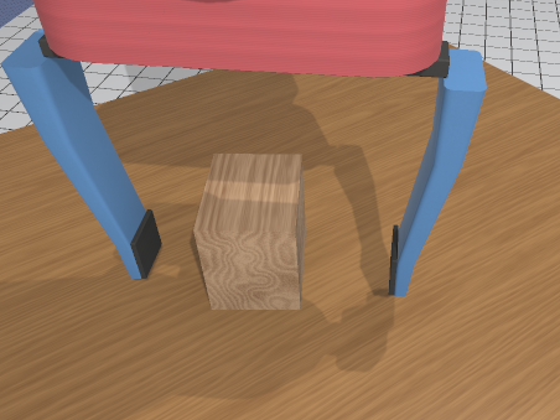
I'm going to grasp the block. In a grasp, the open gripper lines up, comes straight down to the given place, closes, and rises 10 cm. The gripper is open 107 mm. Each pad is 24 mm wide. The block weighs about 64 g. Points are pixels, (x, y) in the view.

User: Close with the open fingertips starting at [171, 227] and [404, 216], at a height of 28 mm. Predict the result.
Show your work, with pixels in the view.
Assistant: Way in: clear.
The fingers overlap it by 19 mm from their tips.
Width at the pads: 40 mm
Once gripped, the pads press on it head-on.
Weight: about 64 g
Center of mass: [257, 231], 1 mm horizontally from the middle of where it's gripped
The pads can hold that.
Answer: It's held firmly, and lifts cleanly.
